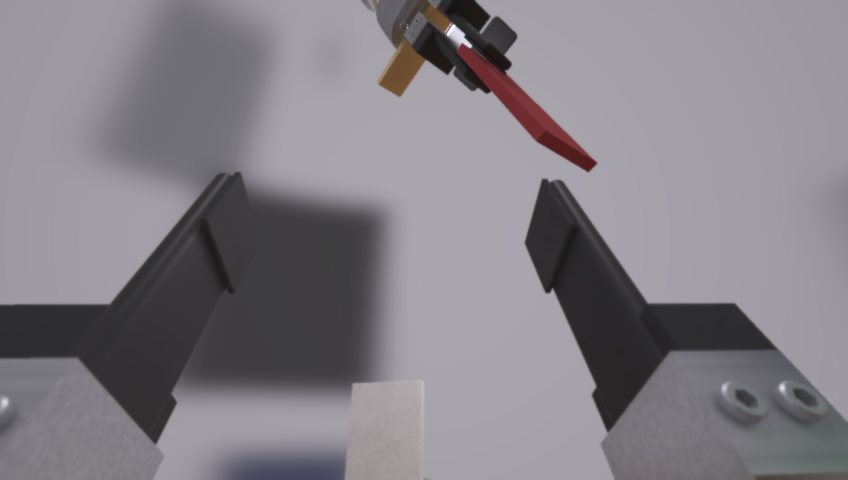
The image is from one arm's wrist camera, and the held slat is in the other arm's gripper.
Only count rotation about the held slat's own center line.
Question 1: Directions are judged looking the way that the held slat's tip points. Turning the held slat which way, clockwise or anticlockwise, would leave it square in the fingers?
anticlockwise
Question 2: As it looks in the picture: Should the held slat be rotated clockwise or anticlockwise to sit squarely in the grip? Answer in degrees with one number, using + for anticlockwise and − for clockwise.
-4
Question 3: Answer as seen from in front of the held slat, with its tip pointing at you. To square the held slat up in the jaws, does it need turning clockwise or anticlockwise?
clockwise
